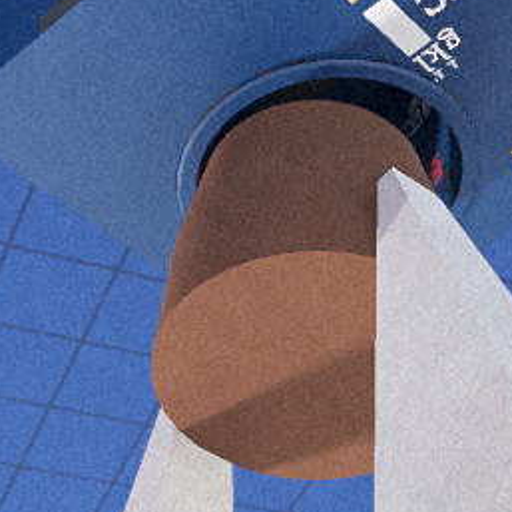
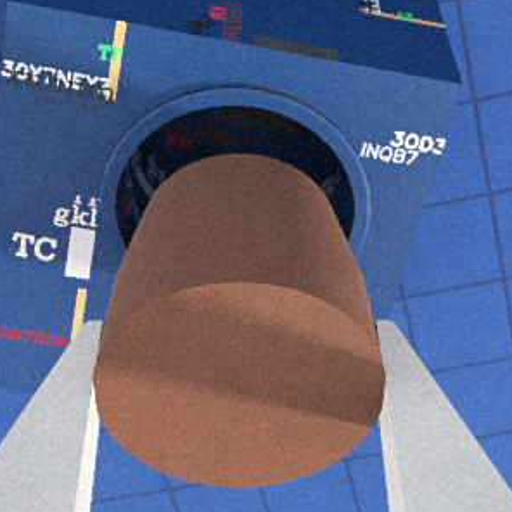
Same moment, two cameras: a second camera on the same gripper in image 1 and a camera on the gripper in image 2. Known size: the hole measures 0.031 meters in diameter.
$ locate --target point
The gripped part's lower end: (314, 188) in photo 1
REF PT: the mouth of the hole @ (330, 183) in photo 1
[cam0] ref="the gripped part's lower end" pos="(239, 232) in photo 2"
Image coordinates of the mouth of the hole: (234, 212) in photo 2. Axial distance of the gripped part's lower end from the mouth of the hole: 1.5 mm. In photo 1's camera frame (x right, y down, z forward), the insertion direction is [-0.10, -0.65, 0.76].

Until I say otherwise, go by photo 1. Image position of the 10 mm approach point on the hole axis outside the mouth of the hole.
(340, 244)

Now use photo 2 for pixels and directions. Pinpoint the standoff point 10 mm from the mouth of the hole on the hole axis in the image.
(232, 255)

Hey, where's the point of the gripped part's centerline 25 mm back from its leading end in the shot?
(239, 371)

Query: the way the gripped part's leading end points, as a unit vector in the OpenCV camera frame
[0.00, -0.62, 0.79]

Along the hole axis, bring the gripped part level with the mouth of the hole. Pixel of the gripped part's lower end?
(239, 226)

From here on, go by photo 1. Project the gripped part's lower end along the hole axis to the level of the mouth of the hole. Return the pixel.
(312, 179)

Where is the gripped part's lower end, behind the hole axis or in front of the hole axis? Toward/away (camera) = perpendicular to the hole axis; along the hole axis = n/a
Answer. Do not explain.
in front

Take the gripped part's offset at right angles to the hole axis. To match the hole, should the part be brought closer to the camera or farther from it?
Farther

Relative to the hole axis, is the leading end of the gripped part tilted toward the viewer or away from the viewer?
away

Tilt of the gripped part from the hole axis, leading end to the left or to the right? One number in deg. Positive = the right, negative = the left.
5

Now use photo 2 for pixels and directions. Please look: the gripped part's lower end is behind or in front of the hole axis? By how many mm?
behind, 2.1 mm

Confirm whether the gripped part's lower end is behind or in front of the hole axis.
behind
